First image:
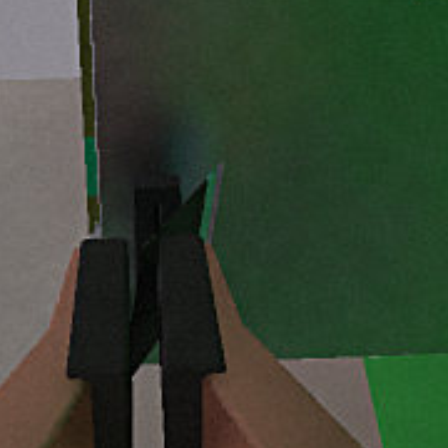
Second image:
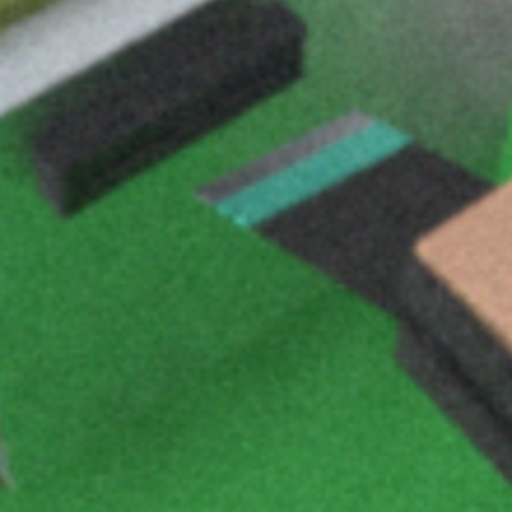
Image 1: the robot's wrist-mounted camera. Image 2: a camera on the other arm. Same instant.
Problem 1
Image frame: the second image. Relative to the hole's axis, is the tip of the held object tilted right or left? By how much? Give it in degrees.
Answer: Left, 12 degrees

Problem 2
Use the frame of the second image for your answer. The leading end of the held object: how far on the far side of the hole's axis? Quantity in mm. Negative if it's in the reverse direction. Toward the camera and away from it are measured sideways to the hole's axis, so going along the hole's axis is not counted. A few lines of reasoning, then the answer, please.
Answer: The second image: tip at (276, 150), hole at (189, 122)
The first image: tip at (213, 219), hole at (158, 263)
Let g be the gap along the axis, d the offset away from the second image's camera, and s the offset to the right in the second image
s ≈ 4.8 mm
In the second image it looks 8.8 mm out along the axis: 0.86 g + 0.5 d - 0.01 s = 8.8
In the first image it looks 10.7 mm across the axis (right is positive): 0.93 d - 0.37 s = 10.7
Solving: g = 2.5 mm, d = 13.4 mm
Final answer: 13.4

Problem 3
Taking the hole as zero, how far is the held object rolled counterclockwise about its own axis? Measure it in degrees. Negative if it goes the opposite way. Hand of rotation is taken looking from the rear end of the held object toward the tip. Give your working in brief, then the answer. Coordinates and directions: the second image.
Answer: Across its tip, its midline runs from (196, 190) to (352, 113)
Matched to the hole, that would run from (199, 203) to (350, 100)
So it's rolled about 9° clockwise
Final answer: -9

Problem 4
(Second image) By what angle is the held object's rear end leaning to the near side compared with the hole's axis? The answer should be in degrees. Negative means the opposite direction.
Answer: 19

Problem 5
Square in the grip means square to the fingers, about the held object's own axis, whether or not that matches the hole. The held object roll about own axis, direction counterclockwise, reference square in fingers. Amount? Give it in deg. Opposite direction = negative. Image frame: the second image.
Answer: -10
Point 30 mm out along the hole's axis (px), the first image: (164, 351)
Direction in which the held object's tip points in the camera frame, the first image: [0.34, -0.24, 0.91]
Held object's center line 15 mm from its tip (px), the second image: (364, 200)
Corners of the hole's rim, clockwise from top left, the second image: (95, 175), (278, 67), (278, 73), (95, 181)
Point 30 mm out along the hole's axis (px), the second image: (370, 317)
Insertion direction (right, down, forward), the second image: [-0.64, -0.64, 0.43]
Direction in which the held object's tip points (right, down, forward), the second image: [-0.66, -0.35, 0.67]
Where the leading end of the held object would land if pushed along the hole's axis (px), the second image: (263, 136)
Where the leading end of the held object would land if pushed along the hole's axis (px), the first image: (212, 213)
